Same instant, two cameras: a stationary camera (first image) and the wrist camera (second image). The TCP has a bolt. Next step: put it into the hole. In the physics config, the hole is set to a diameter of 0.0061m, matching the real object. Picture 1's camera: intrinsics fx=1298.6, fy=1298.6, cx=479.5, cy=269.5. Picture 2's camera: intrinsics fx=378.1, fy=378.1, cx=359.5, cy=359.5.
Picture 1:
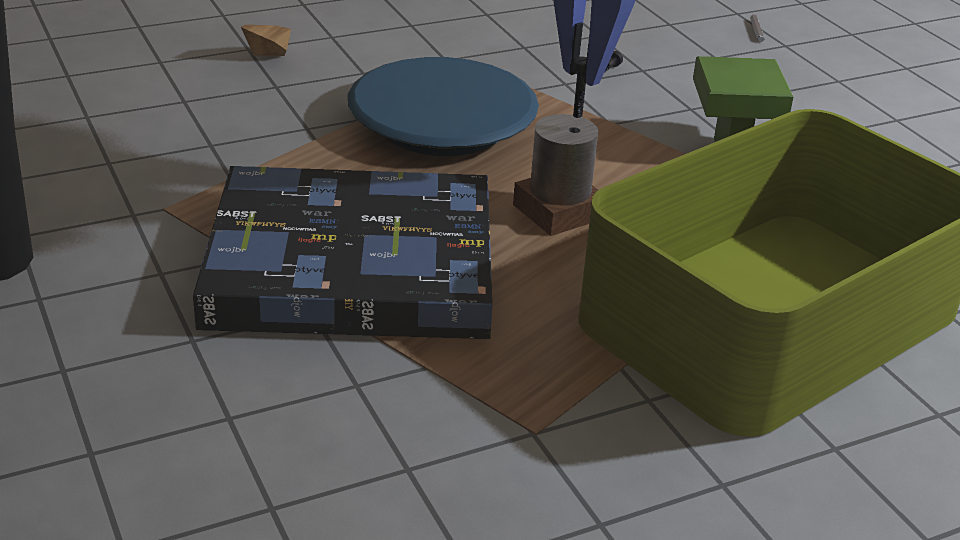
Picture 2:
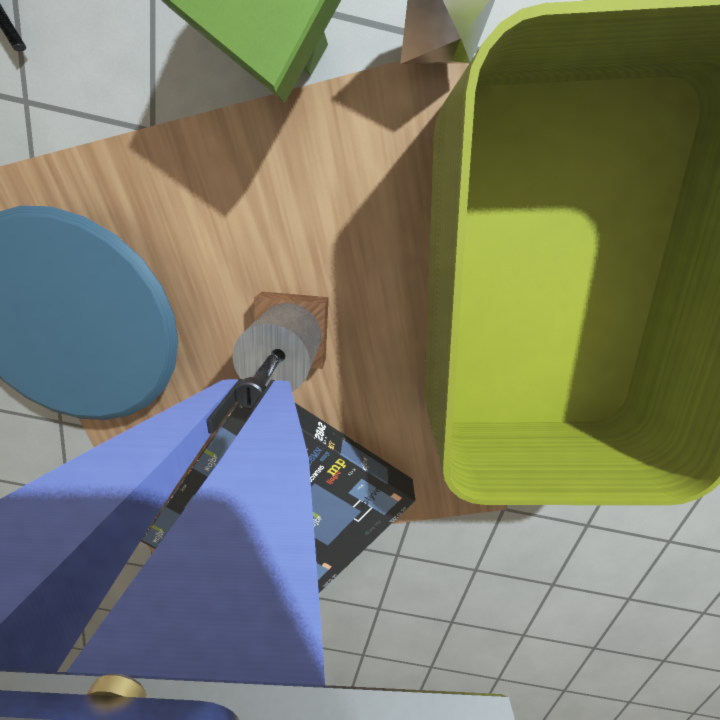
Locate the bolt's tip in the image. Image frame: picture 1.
(577, 116)
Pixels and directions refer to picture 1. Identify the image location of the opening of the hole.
(574, 130)
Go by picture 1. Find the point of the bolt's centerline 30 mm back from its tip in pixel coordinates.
(583, 62)
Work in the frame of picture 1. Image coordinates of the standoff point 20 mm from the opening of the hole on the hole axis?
(578, 95)
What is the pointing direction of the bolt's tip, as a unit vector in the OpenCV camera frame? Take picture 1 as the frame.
[-0.05, 0.82, 0.57]
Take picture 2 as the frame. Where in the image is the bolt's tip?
(273, 360)
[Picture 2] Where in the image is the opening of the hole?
(278, 355)
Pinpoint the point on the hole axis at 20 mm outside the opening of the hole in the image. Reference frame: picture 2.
(264, 375)
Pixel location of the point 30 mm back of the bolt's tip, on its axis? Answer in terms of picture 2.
(249, 394)
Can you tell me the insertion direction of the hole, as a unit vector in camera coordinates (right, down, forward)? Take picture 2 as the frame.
[0.04, -0.37, 0.93]
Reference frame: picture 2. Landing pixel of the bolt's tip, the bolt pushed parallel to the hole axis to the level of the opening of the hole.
(278, 352)
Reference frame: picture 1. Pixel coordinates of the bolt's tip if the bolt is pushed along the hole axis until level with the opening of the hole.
(576, 129)
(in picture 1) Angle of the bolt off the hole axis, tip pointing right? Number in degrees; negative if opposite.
0
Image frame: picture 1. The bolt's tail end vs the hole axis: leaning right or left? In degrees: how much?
0 degrees
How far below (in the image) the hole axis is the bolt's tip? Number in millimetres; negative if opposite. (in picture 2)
-1.2
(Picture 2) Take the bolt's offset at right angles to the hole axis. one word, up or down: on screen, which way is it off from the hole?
up
